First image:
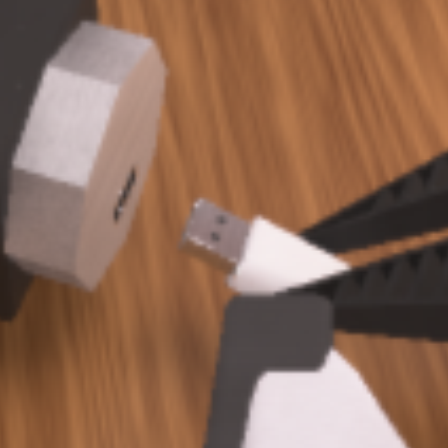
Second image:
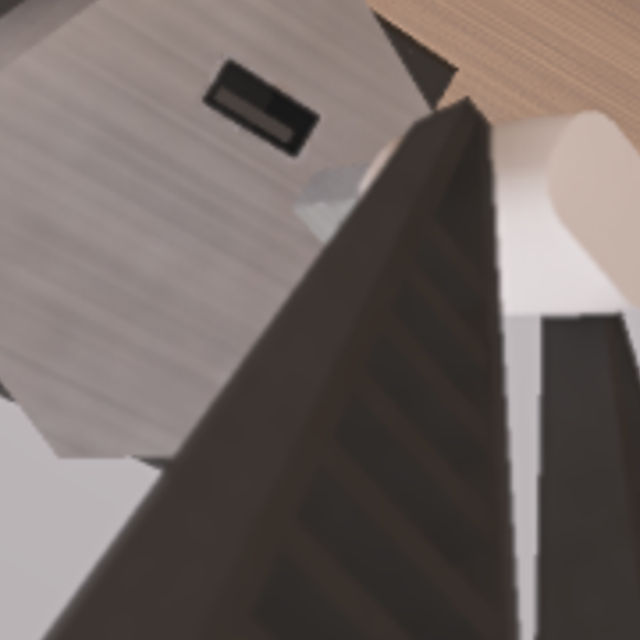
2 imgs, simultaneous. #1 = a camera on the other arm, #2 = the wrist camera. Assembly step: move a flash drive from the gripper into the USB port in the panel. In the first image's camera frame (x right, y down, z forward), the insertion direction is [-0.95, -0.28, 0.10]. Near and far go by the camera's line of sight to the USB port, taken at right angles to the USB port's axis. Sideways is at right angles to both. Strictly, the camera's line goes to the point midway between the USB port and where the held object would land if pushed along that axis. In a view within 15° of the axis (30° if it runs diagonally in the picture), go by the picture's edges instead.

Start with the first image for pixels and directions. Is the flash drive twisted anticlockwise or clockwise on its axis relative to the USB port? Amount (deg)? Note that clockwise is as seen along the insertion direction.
clockwise, 16 deg
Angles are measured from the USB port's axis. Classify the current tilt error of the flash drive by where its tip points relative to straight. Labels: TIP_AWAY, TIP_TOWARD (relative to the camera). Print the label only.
TIP_TOWARD
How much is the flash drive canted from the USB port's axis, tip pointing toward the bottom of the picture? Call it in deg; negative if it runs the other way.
-11
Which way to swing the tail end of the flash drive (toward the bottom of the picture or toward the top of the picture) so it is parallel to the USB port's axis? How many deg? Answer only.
up, 11 deg
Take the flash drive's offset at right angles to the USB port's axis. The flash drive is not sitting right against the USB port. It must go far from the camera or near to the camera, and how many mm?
Far from the camera, by 8 mm.
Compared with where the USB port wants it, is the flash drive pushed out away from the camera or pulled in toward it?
Pulled in
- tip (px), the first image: [188, 222]
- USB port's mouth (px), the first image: [125, 194]
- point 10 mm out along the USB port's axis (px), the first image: [171, 207]
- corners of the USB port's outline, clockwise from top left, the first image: [135, 163], [135, 177], [114, 225], [114, 211]
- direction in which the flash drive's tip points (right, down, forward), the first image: [-0.87, -0.46, -0.20]
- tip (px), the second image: [343, 232]
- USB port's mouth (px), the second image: [262, 109]
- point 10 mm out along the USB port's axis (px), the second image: [304, 131]
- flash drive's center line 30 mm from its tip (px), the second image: [572, 213]
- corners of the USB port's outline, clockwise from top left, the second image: [227, 56], [322, 116], [295, 160], [199, 101]
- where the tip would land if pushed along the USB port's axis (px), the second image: [275, 189]
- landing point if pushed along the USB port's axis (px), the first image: [114, 200]
